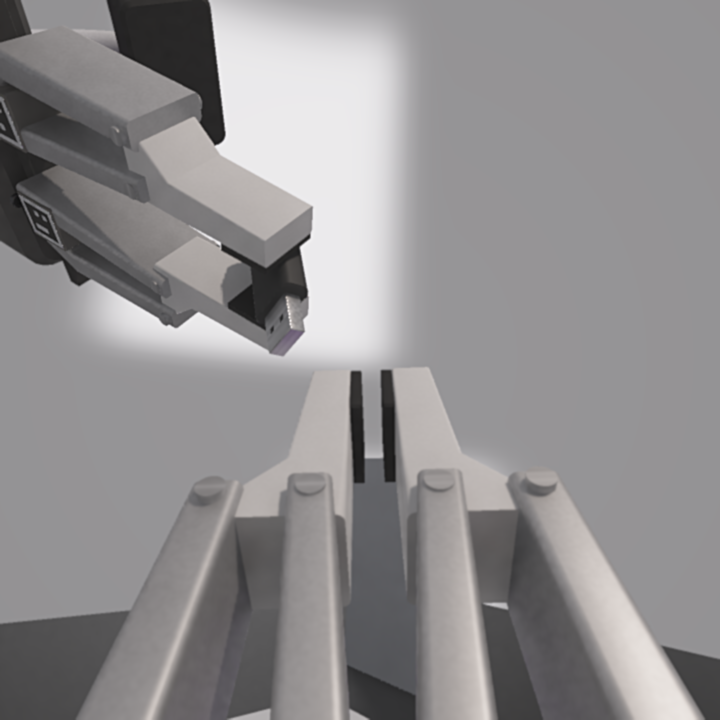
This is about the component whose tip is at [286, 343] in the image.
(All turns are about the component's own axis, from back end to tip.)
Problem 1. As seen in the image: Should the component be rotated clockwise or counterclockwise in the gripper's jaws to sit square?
Counterclockwise
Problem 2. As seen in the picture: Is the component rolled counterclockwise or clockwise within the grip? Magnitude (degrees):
Clockwise, 28°
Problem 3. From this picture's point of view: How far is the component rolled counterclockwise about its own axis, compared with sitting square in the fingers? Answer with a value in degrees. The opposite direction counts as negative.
-28
